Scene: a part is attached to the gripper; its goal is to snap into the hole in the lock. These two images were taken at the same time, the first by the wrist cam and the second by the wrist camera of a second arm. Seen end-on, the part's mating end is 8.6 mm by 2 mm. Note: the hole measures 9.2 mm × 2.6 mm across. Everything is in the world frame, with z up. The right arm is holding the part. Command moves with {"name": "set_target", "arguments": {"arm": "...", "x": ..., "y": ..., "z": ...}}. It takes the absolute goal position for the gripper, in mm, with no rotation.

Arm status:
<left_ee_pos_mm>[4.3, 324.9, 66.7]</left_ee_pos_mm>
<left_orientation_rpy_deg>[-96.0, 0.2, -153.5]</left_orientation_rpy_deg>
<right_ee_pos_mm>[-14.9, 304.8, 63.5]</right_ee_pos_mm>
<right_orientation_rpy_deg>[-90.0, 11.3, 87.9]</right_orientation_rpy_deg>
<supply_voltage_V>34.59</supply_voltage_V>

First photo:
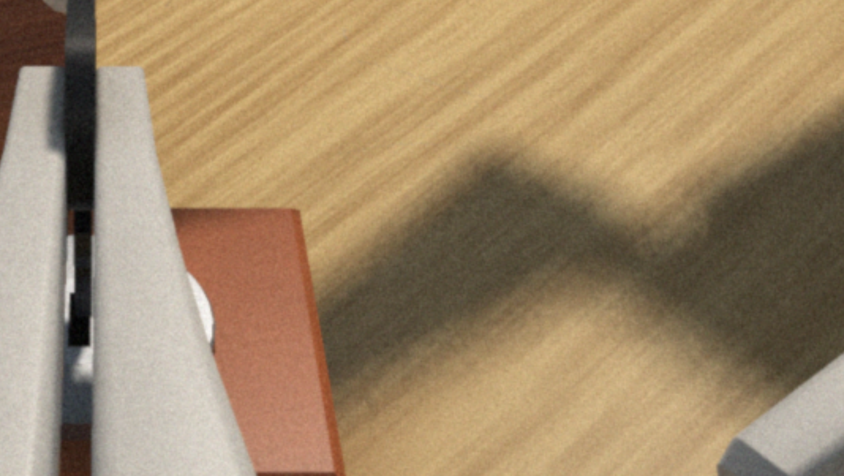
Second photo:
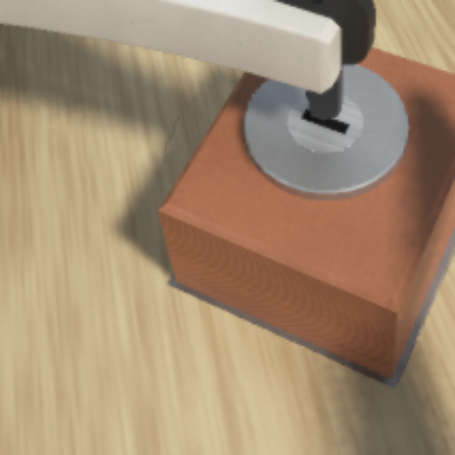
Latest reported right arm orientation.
[-90.0, 11.3, 87.9]
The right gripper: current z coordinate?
63.5
